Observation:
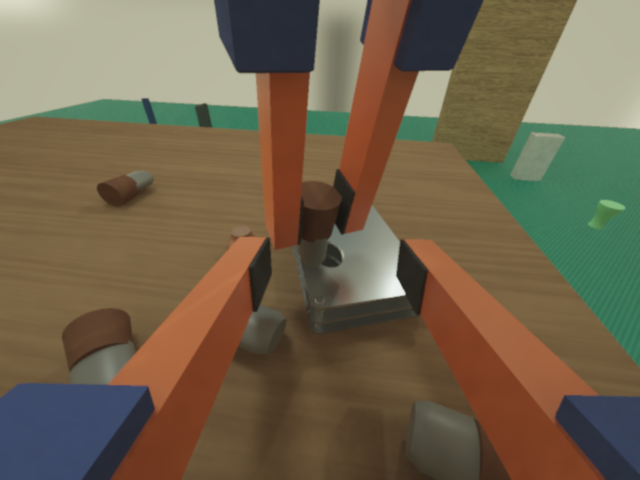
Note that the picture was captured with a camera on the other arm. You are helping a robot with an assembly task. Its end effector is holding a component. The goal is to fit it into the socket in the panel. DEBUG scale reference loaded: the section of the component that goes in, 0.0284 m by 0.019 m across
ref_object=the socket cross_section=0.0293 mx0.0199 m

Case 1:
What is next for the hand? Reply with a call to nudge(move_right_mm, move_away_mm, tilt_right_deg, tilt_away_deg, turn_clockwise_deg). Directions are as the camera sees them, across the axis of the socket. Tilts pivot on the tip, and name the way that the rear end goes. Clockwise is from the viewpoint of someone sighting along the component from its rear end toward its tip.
nudge(13.3, 7.7, -4, 4, 8)
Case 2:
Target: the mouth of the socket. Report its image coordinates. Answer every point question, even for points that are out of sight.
[328, 253]
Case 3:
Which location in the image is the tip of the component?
[310, 256]
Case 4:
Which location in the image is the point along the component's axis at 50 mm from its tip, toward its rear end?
[316, 196]
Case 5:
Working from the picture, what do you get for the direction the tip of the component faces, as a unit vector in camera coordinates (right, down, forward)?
[-0.10, 0.75, 0.66]
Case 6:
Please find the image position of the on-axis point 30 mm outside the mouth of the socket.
[330, 219]
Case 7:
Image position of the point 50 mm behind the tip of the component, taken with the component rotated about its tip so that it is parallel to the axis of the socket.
[310, 193]
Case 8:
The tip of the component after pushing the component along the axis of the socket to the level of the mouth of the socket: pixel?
[310, 259]
